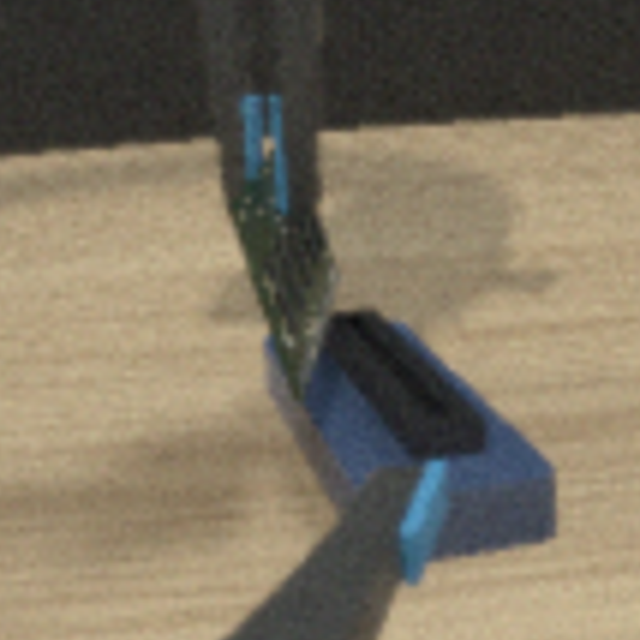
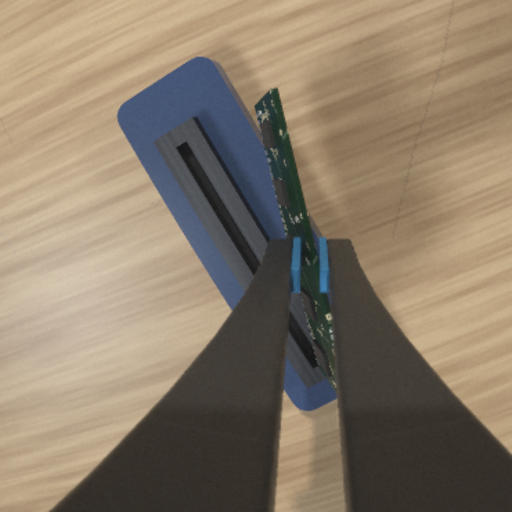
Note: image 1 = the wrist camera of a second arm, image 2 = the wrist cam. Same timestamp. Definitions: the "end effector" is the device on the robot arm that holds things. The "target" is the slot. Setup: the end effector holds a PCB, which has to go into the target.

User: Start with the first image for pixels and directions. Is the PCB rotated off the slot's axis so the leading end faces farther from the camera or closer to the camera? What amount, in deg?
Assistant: 2 deg farther
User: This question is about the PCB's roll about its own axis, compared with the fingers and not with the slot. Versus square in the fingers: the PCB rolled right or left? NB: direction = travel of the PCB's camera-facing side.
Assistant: right
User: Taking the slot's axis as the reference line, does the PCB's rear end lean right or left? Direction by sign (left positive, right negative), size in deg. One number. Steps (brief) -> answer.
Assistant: Leading end at (320, 333)
30 mm back along its center line: (271, 188)
If it were straight, that would be at (310, 180)
The difference has a component of 39.0 px left
At about 5.29 px/mm, that's 39.0 / 5.29 = 7.4 mm
Its rear end leans asin(7.4 / 30) = 14° that way, so its leading end points right
=> 14
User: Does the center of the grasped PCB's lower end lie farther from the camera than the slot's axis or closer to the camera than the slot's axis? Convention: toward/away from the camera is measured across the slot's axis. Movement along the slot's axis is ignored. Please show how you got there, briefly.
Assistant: The first image: leading end at (320, 333), slot at (390, 359)
The second image: leading end at (289, 239), slot at (250, 259)
Let g be the gap along the axis, d the offset away from the first image's camera, and s the offset to the right in the first image
s ≈ -13.3 mm
In the first image it looks 5.8 mm out along the axis: 0.96 g + 0.28 d + 0.01 s = 5.8
In the second image it looks 6.6 mm across the axis (right is positive): 0.73 d - 0.68 s = 6.6
Solving: g = 7.2 mm, d = -3.3 mm
=> closer
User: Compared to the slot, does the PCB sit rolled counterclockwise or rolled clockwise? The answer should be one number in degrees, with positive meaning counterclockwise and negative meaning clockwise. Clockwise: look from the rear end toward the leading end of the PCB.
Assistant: -17
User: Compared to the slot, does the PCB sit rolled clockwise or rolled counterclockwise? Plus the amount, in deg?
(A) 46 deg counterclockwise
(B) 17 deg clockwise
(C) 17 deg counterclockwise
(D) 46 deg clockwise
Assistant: B
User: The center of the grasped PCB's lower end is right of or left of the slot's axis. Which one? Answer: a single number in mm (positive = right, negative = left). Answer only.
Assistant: -13.3
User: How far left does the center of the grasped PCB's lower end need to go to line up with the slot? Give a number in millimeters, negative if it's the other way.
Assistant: -13.3
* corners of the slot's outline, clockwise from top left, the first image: (342, 316), (357, 314), (452, 414), (432, 417)
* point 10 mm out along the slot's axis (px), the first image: (387, 310)
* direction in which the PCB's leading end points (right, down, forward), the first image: [0.25, 0.91, 0.33]
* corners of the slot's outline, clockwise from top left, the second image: (175, 147), (186, 141), (323, 363), (313, 368)
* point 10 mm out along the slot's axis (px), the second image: (245, 268)
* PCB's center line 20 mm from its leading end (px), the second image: (302, 247)
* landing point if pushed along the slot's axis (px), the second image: (291, 233)
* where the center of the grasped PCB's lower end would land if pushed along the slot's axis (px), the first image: (323, 369)
